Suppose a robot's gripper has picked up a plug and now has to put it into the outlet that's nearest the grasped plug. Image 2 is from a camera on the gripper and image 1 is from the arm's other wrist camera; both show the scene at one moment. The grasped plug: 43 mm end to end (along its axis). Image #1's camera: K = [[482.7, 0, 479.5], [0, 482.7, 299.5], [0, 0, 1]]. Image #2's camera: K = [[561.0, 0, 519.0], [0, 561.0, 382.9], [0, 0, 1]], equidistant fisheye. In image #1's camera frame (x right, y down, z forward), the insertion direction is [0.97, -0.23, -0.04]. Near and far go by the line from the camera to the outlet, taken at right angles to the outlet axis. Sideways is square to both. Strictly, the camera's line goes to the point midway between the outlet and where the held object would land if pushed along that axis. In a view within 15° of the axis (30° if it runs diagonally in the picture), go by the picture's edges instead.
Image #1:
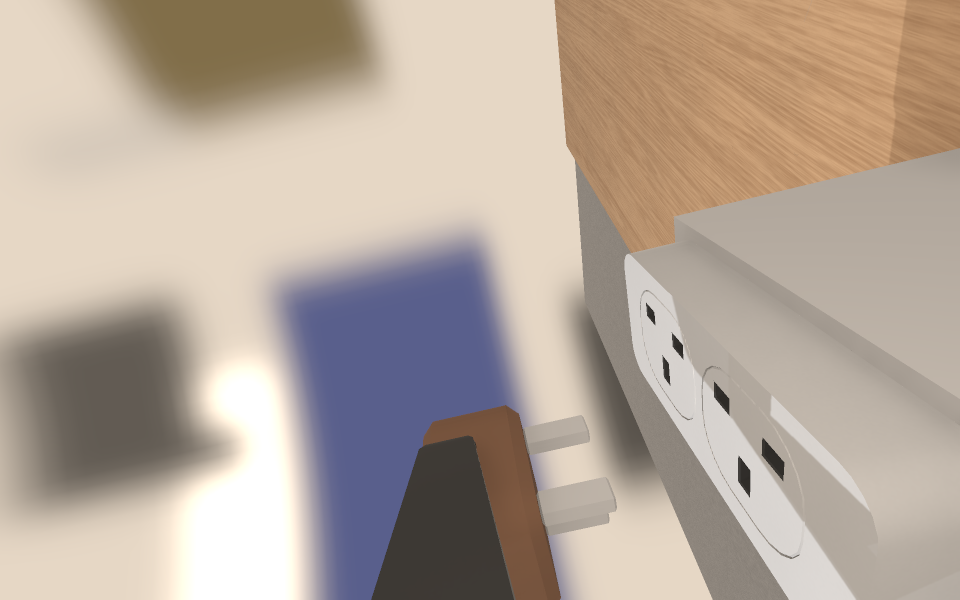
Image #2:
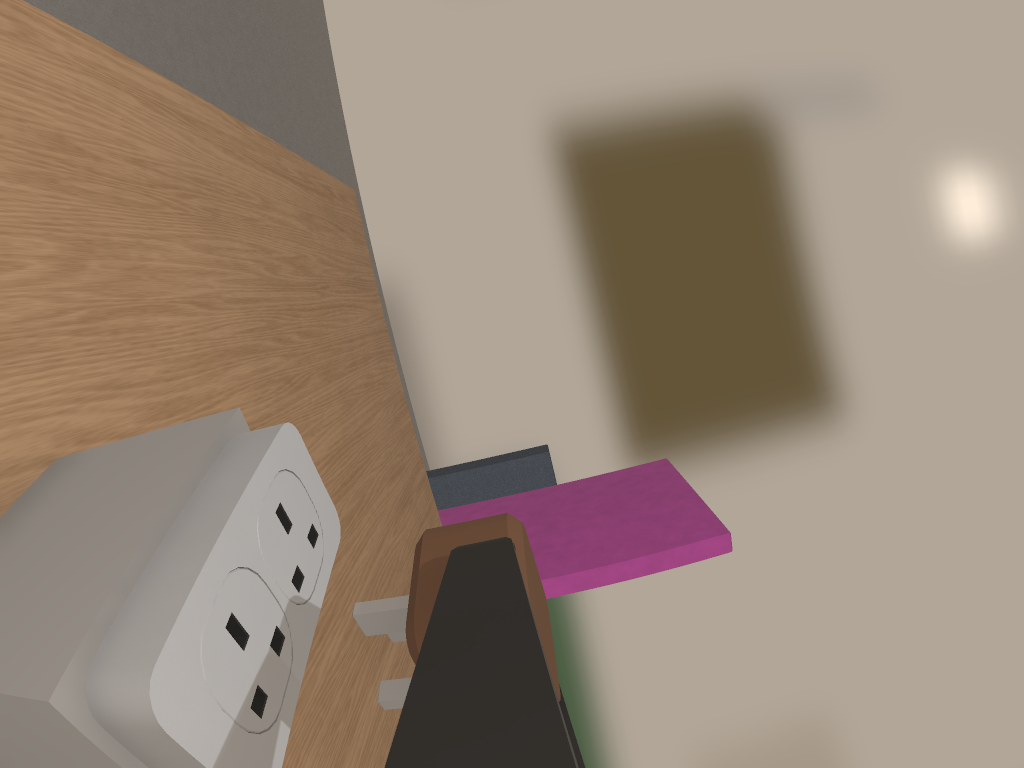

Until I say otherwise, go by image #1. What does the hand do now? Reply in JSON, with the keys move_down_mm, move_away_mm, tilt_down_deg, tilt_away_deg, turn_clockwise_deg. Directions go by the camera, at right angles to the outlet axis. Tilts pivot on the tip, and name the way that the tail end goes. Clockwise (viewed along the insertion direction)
{"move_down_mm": 0.0, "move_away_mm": 0.0, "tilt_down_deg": 0, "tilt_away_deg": 0, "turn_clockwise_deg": 0}
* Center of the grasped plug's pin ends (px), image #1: [603, 485]
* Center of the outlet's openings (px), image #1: [744, 454]
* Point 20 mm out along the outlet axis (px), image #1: [665, 471]
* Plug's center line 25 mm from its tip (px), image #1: [506, 506]
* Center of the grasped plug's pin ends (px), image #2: [370, 639]
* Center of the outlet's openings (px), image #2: [251, 649]
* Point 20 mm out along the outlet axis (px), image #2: [314, 644]
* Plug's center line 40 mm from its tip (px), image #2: [529, 613]
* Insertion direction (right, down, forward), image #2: [-0.97, 0.23, 0.04]
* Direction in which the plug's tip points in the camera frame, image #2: [-0.97, 0.23, 0.04]
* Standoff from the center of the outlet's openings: 36 mm
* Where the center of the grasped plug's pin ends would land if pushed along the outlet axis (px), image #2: [251, 649]
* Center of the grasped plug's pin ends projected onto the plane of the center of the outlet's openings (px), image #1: [744, 454]
